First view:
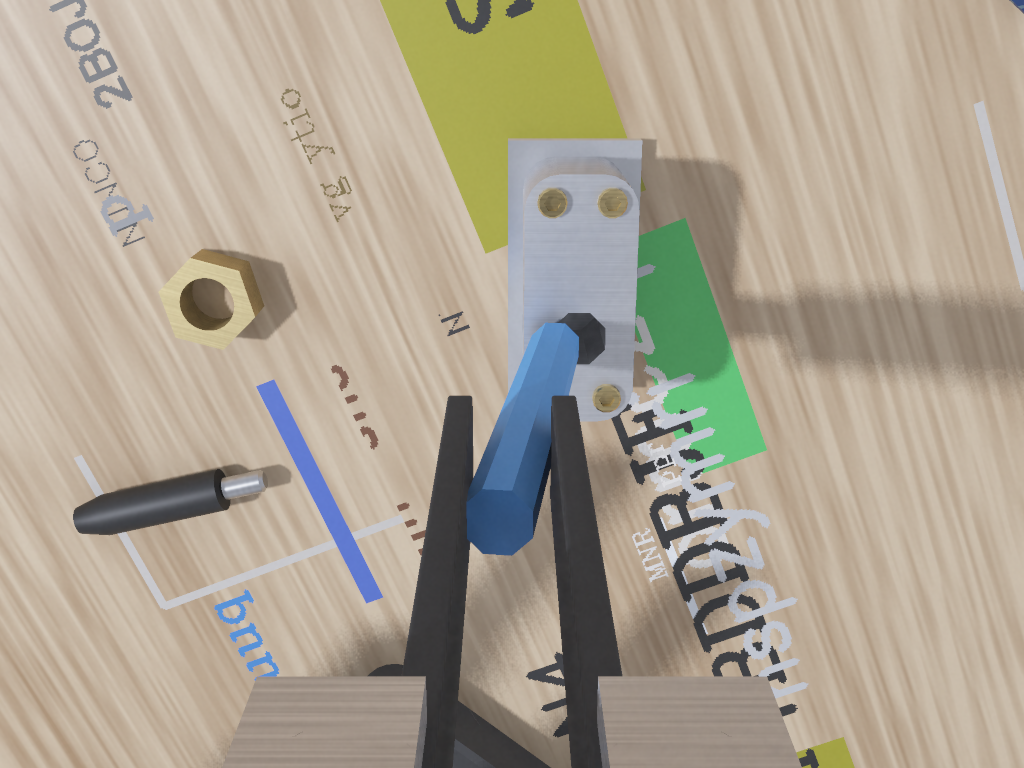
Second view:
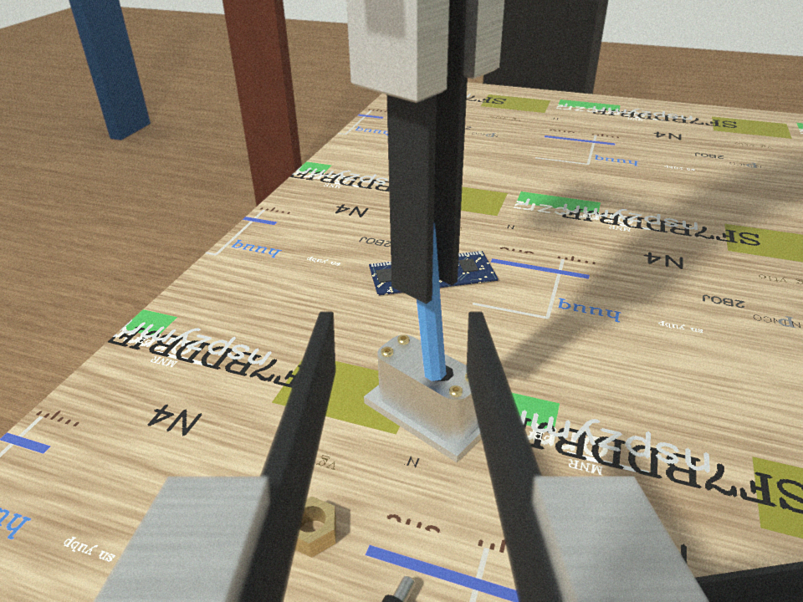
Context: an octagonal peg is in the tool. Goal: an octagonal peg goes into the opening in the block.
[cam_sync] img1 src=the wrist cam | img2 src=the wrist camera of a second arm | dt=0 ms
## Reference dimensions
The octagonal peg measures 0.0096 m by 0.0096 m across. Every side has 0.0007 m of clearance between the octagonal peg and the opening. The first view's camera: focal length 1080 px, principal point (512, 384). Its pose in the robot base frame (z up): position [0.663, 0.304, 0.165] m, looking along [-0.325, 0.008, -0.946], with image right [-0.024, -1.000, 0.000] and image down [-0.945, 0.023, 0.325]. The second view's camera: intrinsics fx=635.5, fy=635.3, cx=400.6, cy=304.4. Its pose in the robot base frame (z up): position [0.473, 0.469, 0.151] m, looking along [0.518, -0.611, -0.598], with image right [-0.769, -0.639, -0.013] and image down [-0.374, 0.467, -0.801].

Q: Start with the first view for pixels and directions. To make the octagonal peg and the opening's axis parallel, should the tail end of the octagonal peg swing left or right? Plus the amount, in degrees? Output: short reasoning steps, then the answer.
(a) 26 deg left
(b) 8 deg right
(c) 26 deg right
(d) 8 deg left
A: Tip at (555, 345)
50 mm back along its center line: (525, 437)
If it were straight, that would be at (567, 436)
The difference has a component of 41.2 px left
At about 6.23 px/mm, that's 41.2 / 6.23 = 6.6 mm
Its tail end leans asin(6.6 / 50) = 8° that way, so its tip points right
Answer: b
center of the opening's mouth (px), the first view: (578, 339)
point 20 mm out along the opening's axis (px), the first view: (584, 369)
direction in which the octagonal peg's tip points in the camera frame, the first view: [0.13, -0.33, 0.94]
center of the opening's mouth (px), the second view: (441, 372)
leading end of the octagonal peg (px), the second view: (435, 372)
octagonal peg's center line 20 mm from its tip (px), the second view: (432, 341)
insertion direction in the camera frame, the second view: [0.01, 0.80, 0.60]
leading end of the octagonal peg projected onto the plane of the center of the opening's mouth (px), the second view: (434, 378)
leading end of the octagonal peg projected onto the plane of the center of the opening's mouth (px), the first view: (554, 340)

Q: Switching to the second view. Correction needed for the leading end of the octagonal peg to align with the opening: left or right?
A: right

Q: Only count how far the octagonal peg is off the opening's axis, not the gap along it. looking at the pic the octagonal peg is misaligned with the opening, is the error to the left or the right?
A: to the left
